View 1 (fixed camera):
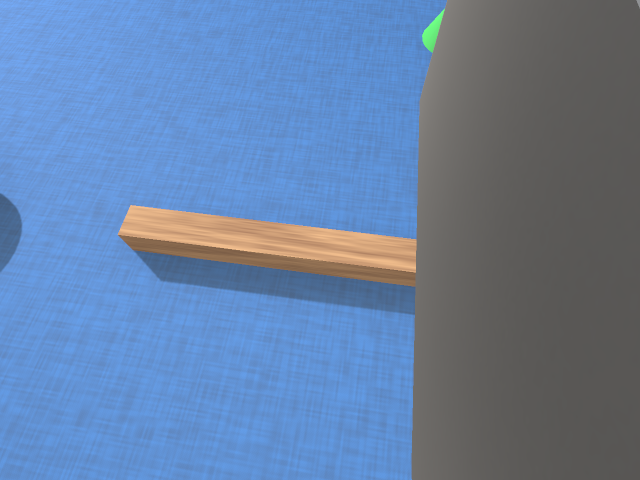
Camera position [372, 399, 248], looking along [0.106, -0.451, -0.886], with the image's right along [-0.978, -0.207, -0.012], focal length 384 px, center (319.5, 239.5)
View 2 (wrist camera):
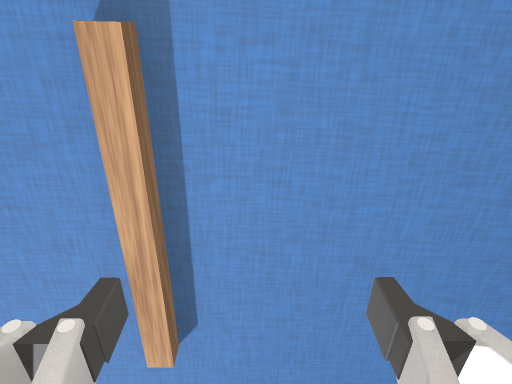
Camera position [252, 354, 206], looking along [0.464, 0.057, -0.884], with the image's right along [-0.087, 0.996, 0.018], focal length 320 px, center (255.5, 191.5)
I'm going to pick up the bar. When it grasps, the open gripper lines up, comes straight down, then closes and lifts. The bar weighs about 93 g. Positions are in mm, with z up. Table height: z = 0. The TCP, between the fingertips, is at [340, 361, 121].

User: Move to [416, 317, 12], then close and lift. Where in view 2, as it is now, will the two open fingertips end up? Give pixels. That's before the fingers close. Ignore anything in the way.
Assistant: [125, 257] and [241, 257]

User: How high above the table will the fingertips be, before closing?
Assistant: 12 mm

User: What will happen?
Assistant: It's held firmly, and lifts cleanly.

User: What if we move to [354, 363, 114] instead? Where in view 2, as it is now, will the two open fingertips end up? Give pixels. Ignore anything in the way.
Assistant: [140, 310] and [360, 309]

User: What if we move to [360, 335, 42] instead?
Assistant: [129, 219] and [276, 219]

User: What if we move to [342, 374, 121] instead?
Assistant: [162, 303] and [403, 302]
